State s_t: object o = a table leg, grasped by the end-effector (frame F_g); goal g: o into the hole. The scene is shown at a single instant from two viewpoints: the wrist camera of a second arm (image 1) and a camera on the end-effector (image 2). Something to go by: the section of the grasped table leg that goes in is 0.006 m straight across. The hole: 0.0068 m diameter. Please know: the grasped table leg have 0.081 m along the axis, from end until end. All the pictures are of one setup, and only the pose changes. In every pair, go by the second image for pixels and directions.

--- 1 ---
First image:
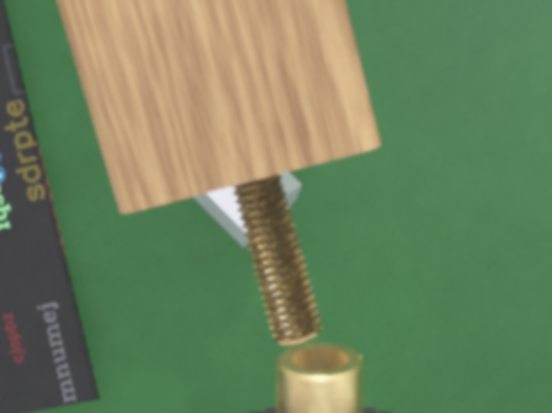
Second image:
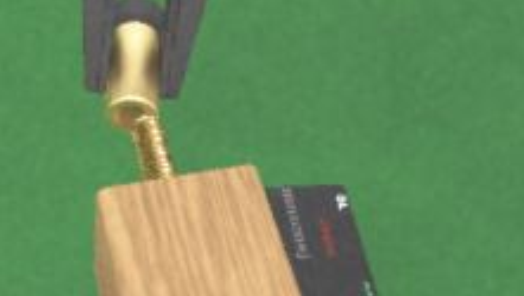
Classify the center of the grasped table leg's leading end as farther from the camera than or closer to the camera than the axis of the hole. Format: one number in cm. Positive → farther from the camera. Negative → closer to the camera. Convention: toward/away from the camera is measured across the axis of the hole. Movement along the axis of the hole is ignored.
-0.2

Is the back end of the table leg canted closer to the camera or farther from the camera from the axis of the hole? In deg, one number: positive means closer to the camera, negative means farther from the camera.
-5.3
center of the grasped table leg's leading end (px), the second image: (145, 125)
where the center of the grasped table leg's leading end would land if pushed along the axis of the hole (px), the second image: (145, 109)
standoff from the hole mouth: 0.4 cm

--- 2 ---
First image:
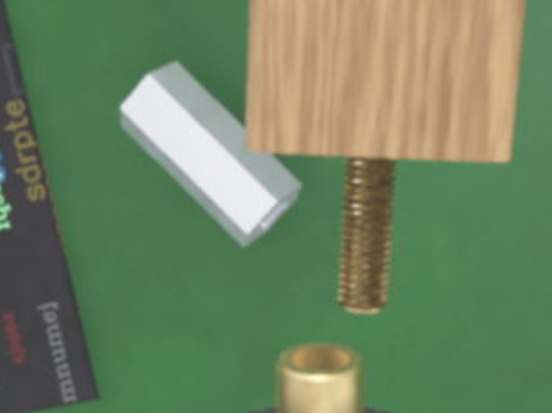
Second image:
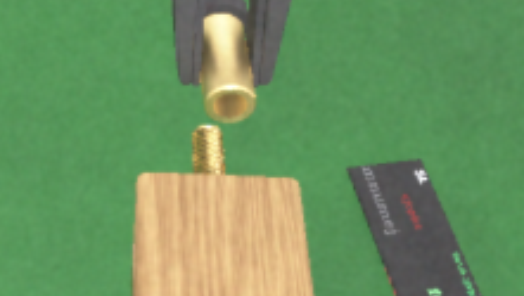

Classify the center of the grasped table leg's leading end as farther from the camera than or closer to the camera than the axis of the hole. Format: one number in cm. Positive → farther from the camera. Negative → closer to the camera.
+0.1
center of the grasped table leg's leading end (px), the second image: (207, 134)
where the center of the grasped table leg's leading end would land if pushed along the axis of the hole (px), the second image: (204, 110)
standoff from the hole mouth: 0.6 cm
